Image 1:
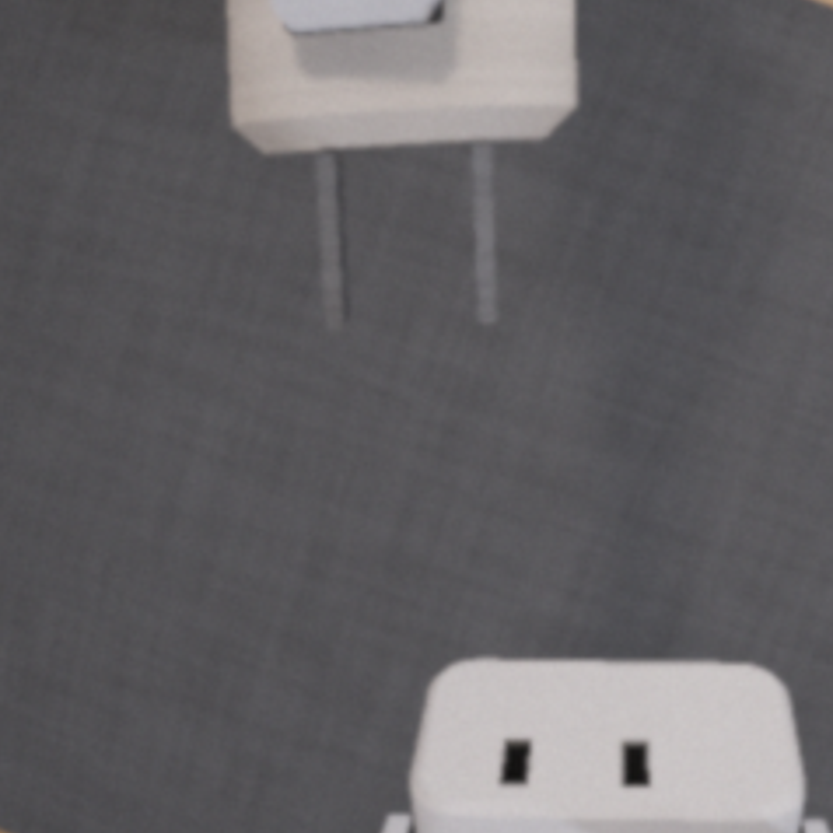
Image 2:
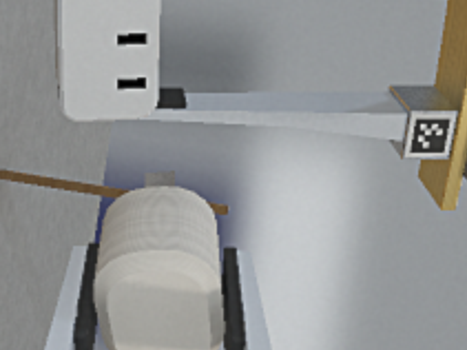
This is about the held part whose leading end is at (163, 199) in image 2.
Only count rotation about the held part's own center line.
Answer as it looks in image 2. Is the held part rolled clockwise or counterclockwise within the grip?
Counterclockwise
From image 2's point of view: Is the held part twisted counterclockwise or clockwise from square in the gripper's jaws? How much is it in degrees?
Counterclockwise, 8 deg
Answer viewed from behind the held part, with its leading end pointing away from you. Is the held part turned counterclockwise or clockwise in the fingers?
Counterclockwise
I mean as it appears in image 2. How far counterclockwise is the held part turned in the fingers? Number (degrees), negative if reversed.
8
